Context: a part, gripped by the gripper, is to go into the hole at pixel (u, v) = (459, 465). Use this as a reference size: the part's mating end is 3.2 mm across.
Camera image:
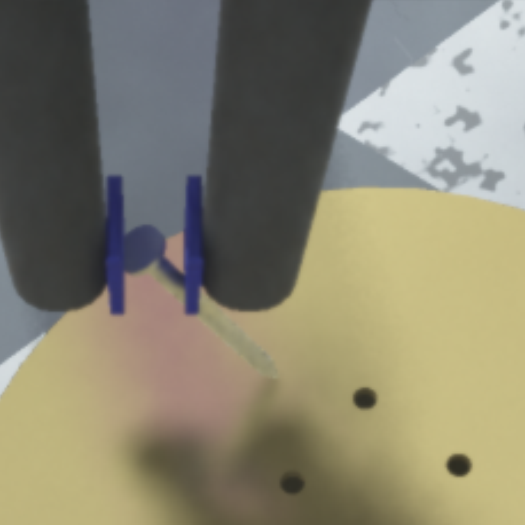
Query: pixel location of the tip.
(277, 377)
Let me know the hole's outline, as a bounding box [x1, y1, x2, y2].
[446, 453, 472, 477]
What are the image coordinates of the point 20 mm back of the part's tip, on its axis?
(225, 329)
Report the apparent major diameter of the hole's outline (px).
26
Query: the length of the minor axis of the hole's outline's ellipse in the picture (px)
23
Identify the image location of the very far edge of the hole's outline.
(459, 453)
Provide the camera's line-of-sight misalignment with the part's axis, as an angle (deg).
33
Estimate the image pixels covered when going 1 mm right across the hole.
6.5
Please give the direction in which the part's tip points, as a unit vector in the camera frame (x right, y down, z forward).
[0.50, 0.28, 0.82]
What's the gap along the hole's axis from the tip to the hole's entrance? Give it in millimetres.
0.2 mm
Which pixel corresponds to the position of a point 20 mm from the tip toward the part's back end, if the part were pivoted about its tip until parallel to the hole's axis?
(270, 323)
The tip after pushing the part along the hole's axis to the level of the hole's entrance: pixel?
(277, 377)
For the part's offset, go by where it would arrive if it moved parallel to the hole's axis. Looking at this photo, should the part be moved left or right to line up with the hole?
It should be moved right.
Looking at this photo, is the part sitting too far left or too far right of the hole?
It's sitting too far left.
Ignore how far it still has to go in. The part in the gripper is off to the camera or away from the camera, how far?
Away from the camera, 13.9 mm.
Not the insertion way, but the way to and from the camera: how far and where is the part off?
13.9 mm too far from the camera
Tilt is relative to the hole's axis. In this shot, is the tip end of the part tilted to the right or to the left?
It's tilted to the right.
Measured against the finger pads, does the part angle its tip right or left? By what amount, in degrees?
30° right
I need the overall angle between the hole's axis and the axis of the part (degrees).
20
